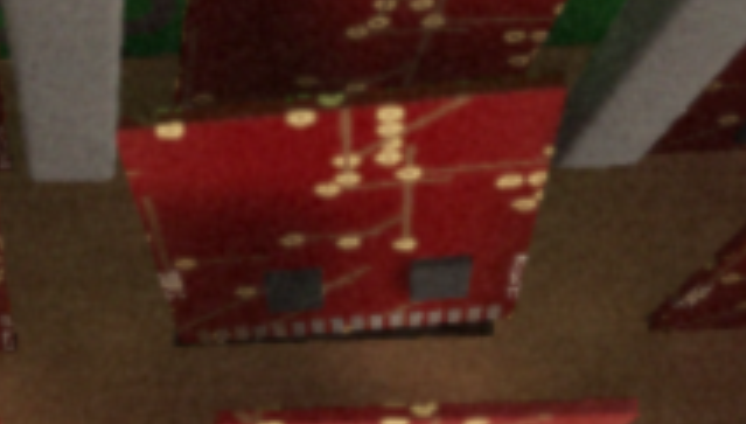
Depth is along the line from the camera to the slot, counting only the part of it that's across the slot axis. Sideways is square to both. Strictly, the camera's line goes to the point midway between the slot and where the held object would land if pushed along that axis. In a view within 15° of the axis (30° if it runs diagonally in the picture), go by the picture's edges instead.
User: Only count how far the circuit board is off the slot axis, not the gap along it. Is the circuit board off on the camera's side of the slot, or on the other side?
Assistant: the camera's side
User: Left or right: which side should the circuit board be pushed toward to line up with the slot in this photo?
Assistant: left
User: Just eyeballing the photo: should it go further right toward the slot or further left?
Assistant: It should go further left.
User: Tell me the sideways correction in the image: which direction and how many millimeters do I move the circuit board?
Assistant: Left, 0.6 mm
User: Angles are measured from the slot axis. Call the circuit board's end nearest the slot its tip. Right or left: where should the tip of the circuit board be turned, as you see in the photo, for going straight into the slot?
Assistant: left
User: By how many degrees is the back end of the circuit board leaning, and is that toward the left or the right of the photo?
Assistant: 9.3°, toward the left.
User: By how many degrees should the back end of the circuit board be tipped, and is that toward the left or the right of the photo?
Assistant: 9.3°, toward the right.
